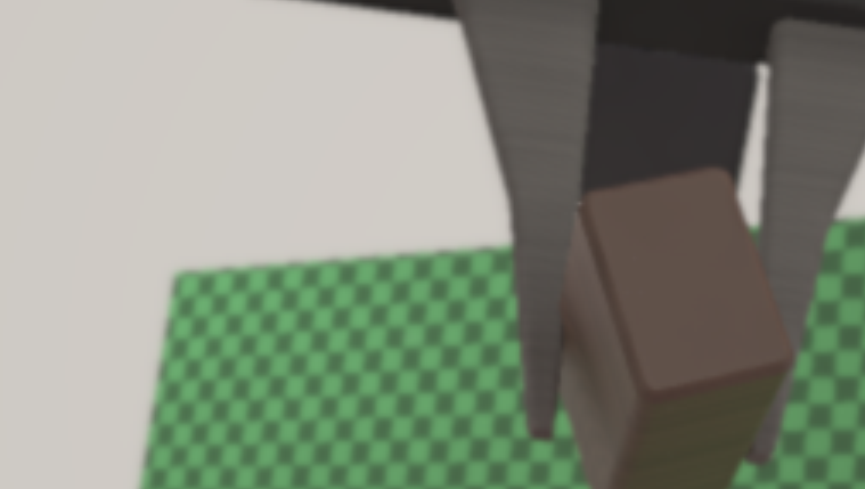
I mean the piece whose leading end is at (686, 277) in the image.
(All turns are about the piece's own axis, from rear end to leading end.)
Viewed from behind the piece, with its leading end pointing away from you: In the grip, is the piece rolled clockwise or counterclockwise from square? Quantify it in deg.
Clockwise, 21.3 degrees
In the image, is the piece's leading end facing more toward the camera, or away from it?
Toward
